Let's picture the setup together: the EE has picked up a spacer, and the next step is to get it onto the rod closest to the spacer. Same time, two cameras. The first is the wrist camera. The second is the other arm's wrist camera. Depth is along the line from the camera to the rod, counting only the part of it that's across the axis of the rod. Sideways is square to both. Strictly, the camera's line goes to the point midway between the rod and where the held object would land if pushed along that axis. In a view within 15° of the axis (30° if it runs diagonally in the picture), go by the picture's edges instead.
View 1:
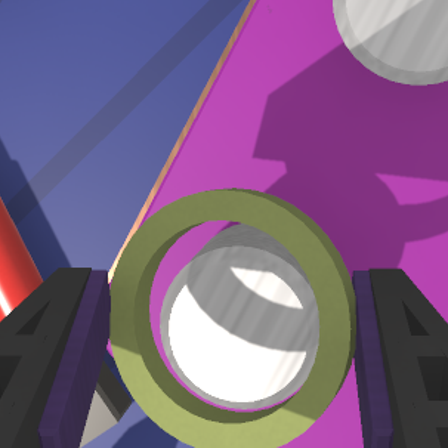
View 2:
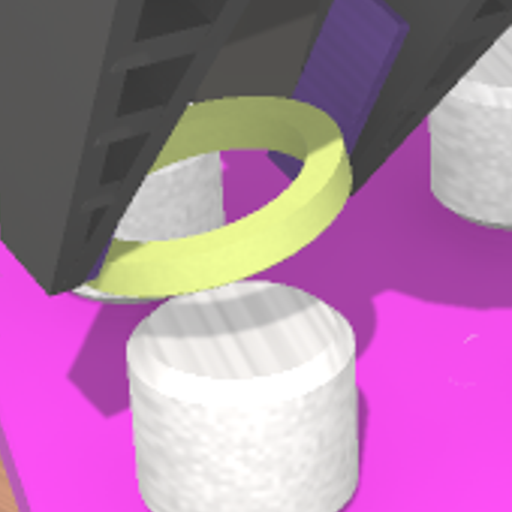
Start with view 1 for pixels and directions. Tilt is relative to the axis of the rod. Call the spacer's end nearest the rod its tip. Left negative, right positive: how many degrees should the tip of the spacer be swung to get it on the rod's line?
-11.9°
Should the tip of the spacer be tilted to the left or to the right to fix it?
The tip should be tilted to the left.
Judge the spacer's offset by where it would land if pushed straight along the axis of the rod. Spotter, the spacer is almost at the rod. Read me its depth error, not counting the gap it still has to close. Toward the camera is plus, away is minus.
+6.9 mm
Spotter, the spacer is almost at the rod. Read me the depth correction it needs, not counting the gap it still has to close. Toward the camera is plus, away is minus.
-6.9 mm
